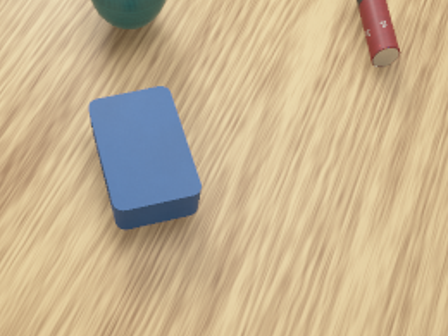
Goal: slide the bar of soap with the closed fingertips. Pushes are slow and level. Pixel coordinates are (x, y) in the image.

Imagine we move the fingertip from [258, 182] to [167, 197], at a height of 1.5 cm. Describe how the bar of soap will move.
It slides, and turns clockwise by about 25° (seen from above).
